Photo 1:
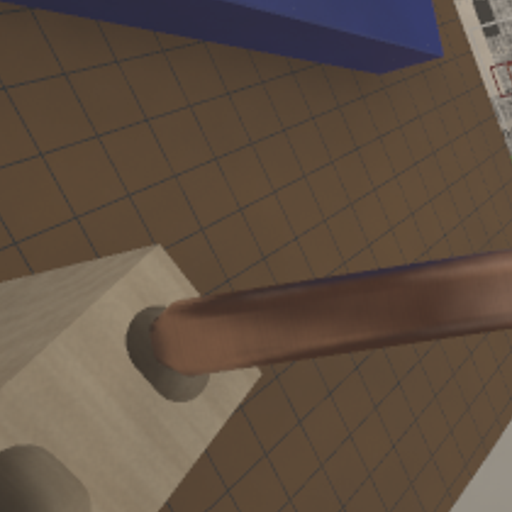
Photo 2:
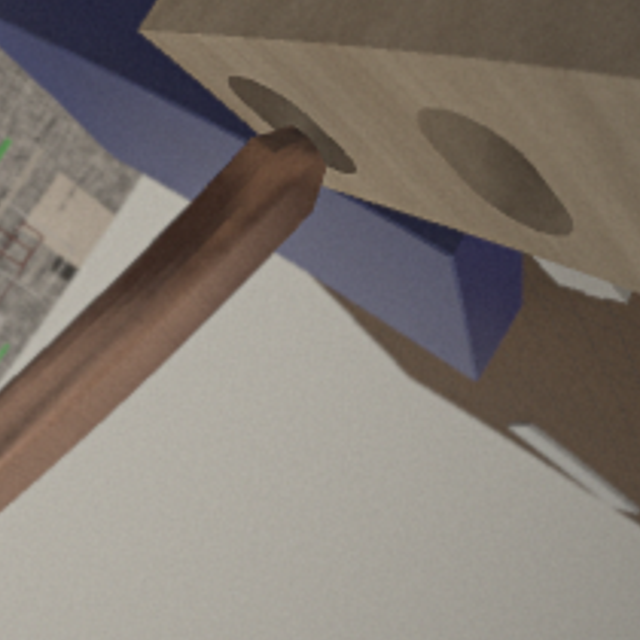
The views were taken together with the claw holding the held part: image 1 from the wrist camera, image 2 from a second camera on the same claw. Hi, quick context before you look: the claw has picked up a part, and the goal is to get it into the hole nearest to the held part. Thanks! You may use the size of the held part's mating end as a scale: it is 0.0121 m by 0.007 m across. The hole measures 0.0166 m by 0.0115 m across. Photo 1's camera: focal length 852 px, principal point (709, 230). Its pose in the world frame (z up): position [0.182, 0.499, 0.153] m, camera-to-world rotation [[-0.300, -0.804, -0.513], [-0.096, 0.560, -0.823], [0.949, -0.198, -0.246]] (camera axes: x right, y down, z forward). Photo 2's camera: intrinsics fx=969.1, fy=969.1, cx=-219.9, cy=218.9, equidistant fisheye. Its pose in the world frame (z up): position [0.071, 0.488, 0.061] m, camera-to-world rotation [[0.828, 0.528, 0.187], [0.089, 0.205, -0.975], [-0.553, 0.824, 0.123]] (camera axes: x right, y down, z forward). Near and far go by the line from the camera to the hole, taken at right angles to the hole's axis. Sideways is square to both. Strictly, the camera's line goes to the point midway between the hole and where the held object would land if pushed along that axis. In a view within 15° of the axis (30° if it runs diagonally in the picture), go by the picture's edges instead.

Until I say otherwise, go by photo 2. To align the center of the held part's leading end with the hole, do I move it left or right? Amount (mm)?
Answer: 2.5 mm left

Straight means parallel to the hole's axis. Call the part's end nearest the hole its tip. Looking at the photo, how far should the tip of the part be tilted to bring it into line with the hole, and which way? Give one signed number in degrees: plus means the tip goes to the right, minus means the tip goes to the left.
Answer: -11.1°

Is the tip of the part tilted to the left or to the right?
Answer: The tip is tilted to the right.

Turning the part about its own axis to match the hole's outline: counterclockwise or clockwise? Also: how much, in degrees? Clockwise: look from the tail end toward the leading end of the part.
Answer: 27.6° counterclockwise

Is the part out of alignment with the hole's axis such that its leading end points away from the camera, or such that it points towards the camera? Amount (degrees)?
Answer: 1.7° towards

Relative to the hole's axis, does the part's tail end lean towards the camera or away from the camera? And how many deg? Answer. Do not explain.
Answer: 1.7° away
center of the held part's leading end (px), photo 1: (161, 341)
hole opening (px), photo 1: (170, 354)
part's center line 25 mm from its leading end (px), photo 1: (316, 318)
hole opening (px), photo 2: (292, 125)
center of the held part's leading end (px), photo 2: (308, 147)
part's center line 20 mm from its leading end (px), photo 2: (171, 291)
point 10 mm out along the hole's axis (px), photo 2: (240, 210)
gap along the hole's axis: 0.7 mm
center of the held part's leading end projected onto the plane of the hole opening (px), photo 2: (311, 142)
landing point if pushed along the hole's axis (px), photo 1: (157, 342)

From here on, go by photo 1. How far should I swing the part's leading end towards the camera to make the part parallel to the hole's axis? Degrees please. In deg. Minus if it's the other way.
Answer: -10.8

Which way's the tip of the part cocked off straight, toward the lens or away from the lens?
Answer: Toward
